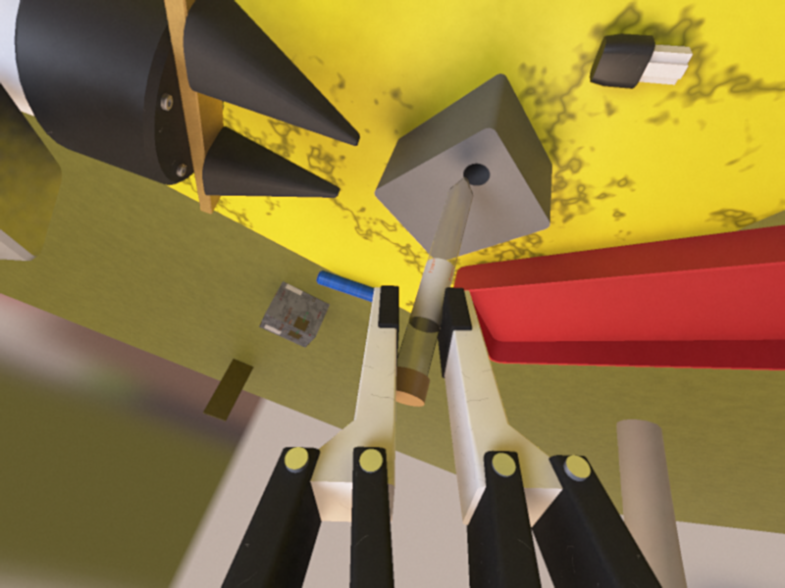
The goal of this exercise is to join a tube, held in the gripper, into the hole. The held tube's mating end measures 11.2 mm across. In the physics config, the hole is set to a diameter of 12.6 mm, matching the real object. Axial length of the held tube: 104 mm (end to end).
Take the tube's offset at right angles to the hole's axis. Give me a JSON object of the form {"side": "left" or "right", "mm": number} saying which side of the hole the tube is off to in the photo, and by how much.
{"side": "left", "mm": 4.8}

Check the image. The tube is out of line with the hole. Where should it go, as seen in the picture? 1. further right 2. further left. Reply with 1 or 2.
1

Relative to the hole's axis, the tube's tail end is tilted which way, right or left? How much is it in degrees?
left, 1.2°

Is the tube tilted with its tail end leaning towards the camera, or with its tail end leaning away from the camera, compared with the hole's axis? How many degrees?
away, 2.5°

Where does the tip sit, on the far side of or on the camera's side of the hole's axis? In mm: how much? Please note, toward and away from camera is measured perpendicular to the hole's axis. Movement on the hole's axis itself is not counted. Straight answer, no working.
camera's side, 2.4 mm

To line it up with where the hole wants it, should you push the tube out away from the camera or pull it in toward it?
Push out
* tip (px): [464, 179]
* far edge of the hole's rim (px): [473, 185]
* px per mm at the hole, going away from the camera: 1.8
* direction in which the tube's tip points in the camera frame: [0.29, -0.82, 0.49]
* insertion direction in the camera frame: [0.27, -0.80, 0.53]
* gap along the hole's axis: 8.2 mm
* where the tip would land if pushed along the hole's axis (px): [467, 168]
